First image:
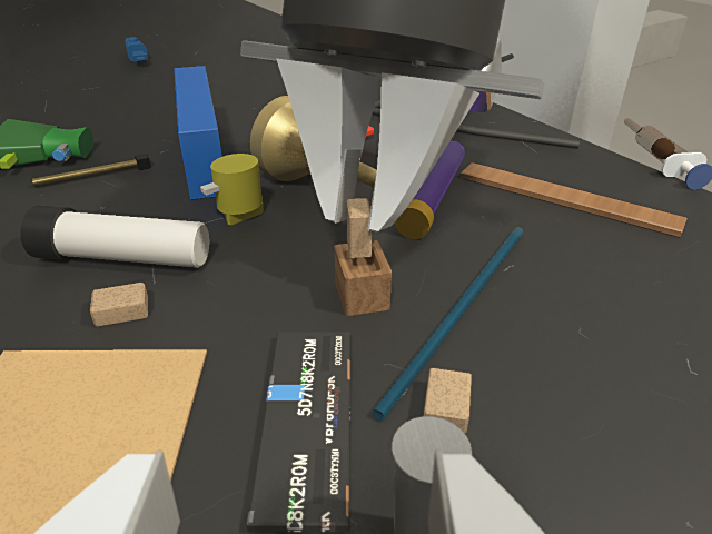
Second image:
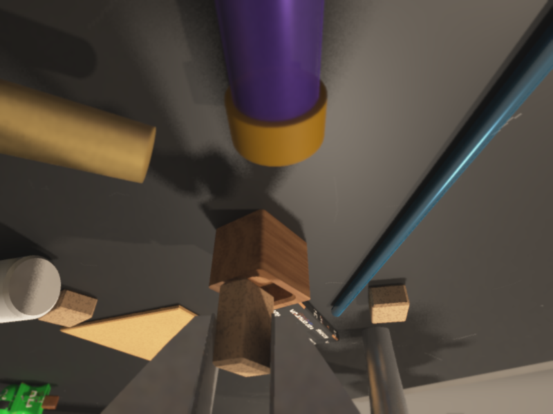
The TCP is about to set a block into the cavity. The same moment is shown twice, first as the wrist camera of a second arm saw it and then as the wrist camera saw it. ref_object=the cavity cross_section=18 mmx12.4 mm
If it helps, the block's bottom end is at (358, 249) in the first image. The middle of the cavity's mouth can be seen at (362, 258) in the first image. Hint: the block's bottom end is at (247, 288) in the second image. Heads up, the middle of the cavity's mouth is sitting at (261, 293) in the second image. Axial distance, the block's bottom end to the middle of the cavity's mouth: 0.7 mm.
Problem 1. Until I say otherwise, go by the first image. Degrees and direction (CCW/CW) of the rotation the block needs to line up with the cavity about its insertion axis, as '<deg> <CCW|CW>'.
7 CCW

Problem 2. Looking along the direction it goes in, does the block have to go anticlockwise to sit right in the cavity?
Yes

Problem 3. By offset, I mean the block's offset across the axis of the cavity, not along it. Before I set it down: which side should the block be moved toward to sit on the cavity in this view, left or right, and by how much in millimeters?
Right, 1.4 millimeters

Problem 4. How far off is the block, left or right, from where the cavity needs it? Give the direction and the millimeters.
1.4 mm left

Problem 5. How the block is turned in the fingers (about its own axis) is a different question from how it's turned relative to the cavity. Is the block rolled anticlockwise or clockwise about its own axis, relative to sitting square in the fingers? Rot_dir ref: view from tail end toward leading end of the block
anticlockwise

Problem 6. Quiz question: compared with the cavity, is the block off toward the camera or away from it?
Away from it

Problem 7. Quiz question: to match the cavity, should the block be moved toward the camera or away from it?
Toward it
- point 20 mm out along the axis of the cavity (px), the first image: (362, 216)
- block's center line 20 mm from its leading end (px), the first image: (359, 207)
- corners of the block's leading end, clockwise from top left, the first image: (349, 241), (365, 240), (368, 257), (352, 258)
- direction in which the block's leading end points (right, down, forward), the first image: [0.00, 0.81, 0.58]
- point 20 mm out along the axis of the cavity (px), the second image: (259, 368)
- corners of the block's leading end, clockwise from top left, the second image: (224, 283), (245, 277), (270, 294), (249, 299)
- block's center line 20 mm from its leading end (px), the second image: (243, 367)
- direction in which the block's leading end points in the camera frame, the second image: [0.00, -0.79, 0.61]
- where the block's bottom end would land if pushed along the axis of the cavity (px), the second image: (248, 286)
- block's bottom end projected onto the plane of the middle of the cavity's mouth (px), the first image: (358, 250)
